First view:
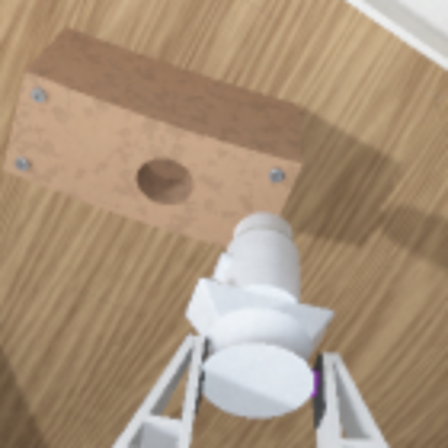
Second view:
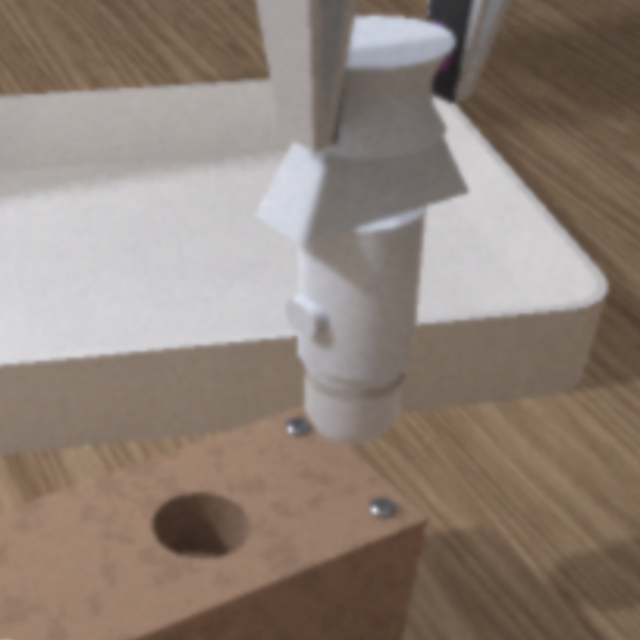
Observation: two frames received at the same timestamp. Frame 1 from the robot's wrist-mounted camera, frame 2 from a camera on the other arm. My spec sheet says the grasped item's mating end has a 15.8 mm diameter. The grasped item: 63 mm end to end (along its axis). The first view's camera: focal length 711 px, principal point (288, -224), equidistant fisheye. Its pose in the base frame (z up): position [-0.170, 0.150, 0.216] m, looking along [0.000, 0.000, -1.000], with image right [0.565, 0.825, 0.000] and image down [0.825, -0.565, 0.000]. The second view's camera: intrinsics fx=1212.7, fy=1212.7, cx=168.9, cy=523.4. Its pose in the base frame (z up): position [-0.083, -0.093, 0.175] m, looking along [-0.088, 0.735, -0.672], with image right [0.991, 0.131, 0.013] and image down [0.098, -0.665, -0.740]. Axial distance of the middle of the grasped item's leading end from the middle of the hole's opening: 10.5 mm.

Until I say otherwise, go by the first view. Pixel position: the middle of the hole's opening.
(164, 182)
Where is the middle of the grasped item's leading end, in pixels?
(264, 231)
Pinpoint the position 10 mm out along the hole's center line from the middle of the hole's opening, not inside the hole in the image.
(159, 200)
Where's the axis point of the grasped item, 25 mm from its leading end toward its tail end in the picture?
(261, 281)
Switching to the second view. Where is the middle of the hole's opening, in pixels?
(201, 525)
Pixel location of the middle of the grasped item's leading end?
(351, 421)
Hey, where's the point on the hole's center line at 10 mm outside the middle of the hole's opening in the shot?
(203, 479)
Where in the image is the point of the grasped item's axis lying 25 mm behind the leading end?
(358, 290)
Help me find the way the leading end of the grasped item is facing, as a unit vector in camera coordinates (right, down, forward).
[0.05, 0.78, 0.62]
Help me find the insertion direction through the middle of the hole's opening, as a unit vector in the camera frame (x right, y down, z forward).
[-0.01, 0.74, 0.67]
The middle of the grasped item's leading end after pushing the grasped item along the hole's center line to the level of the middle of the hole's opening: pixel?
(344, 469)
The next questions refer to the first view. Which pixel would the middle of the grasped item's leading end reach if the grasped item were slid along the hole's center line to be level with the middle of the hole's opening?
(265, 210)
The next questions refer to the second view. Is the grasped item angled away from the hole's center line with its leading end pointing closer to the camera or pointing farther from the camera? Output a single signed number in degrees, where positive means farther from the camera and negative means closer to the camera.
-3
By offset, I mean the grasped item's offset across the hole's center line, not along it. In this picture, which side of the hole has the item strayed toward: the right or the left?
It has strayed toward the right.
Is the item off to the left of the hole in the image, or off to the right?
It's off to the right.
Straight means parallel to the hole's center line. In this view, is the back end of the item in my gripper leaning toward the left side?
Yes
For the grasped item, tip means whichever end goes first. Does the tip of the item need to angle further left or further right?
Further left
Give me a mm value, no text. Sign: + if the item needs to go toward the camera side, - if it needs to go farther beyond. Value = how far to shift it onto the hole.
18.1
